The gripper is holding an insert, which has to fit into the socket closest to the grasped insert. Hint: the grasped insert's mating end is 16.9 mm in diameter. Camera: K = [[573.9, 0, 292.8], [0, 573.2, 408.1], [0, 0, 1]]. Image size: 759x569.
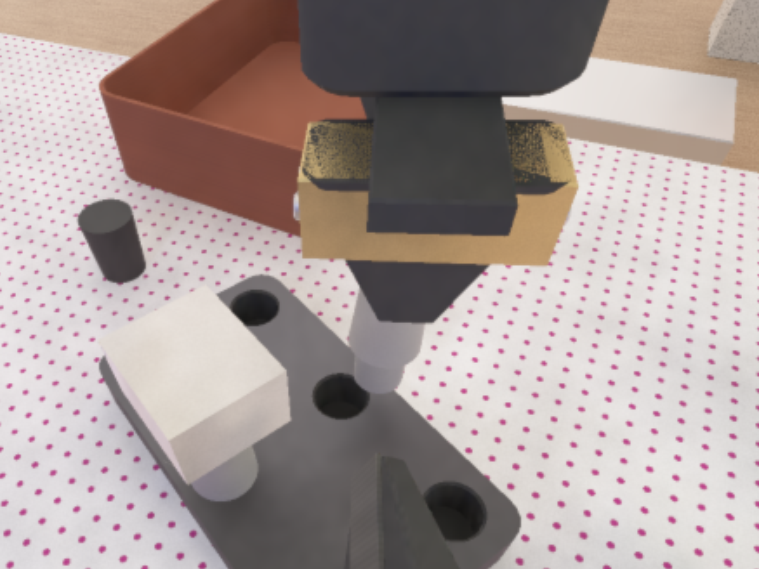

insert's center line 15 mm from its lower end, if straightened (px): [381, 347]

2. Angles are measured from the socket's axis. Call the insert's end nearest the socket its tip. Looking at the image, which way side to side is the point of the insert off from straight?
Left

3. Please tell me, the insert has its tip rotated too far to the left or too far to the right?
Too far to the left.
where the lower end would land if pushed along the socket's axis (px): [374, 398]
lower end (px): [377, 375]

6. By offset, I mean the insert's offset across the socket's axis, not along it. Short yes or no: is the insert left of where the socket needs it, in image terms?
No
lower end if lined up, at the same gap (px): [341, 372]
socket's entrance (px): [340, 395]
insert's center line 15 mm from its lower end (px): [383, 345]

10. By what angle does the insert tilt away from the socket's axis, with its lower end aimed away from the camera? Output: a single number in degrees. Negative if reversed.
-3

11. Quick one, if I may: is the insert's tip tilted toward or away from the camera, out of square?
Toward
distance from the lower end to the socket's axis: 12 mm
